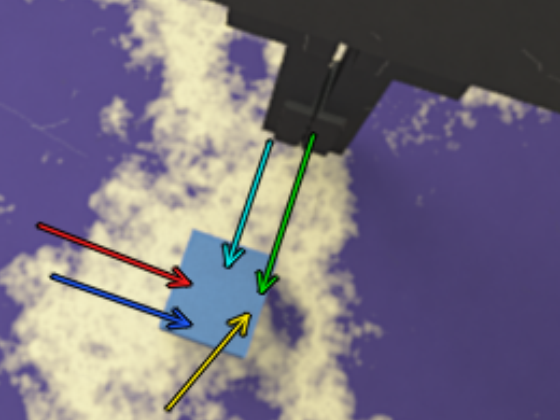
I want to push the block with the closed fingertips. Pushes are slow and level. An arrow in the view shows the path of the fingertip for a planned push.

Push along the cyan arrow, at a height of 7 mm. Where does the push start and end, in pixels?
From (270, 142) to (228, 264)

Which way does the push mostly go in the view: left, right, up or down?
down

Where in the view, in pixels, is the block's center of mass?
(217, 294)

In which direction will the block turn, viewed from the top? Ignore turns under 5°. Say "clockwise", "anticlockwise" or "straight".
straight
